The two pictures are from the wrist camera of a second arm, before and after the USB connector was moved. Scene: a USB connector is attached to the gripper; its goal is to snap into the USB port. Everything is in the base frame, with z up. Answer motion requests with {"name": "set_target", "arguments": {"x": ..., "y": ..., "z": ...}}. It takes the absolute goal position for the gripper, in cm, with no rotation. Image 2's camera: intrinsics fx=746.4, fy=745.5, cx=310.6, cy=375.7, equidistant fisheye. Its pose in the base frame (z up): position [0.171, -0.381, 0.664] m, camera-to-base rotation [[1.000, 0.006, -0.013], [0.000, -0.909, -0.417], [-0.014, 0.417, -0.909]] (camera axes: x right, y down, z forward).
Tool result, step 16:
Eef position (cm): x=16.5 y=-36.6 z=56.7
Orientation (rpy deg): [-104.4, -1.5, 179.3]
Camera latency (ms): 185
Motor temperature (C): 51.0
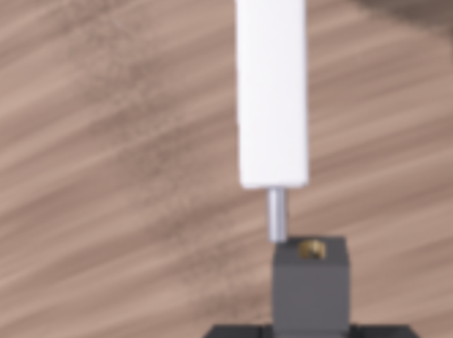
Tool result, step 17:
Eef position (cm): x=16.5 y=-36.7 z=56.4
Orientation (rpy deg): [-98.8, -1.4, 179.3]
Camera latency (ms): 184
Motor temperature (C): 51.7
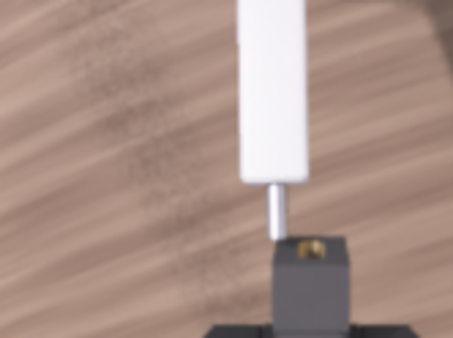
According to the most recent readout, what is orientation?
[-98.8, -1.4, 179.3]
